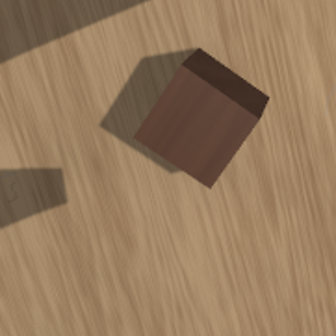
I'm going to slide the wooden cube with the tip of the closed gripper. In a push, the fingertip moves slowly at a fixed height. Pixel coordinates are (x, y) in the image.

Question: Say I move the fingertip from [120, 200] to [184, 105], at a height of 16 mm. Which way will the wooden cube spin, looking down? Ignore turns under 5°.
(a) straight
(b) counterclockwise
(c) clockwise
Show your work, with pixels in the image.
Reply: In the image, it goes mostly up.
The center of mass is at [204, 116].
The push's line passes left of the center of mass.
Pushing up, left of the center of mass, turns it clockwise.
Answer: c
